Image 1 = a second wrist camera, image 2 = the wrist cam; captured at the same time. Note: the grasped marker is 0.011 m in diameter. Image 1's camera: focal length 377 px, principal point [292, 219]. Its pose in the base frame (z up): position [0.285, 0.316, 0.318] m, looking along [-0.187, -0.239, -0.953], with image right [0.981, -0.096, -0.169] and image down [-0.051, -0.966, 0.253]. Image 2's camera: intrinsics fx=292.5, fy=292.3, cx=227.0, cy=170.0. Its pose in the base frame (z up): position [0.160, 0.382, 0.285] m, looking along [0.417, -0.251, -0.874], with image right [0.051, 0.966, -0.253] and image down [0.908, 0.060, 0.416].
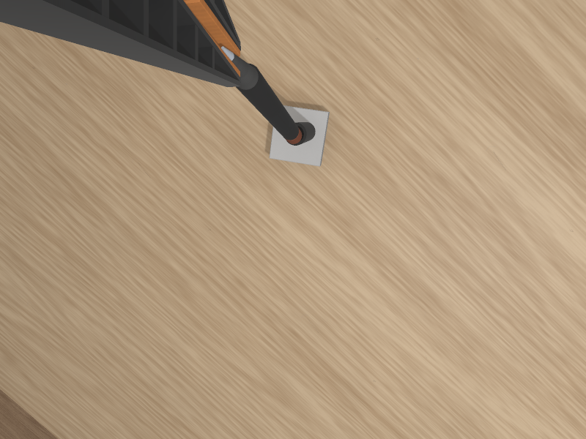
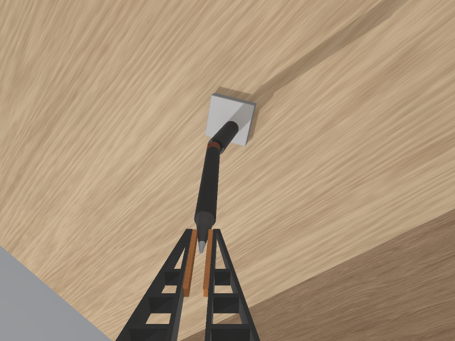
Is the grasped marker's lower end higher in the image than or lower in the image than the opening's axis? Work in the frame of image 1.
lower

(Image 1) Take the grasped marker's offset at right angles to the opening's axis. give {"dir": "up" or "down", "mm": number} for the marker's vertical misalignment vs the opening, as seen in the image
{"dir": "down", "mm": 1}

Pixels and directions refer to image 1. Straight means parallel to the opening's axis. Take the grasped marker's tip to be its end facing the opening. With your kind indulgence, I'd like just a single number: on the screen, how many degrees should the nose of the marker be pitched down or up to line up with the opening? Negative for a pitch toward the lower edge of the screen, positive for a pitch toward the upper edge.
+15°
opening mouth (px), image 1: [295, 134]
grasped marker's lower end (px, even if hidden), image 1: [293, 135]
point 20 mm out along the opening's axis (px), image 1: [289, 135]
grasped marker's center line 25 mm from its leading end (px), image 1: [286, 126]
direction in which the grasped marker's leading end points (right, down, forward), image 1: [0.18, 0.00, 0.98]
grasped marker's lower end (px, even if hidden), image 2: [213, 147]
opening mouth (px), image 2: [215, 146]
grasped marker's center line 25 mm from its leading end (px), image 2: [212, 159]
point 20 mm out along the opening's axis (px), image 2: [208, 155]
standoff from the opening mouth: 3 mm
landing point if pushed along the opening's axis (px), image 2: [214, 146]
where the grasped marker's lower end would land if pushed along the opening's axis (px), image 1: [294, 135]

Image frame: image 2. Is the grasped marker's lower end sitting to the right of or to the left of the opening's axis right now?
left
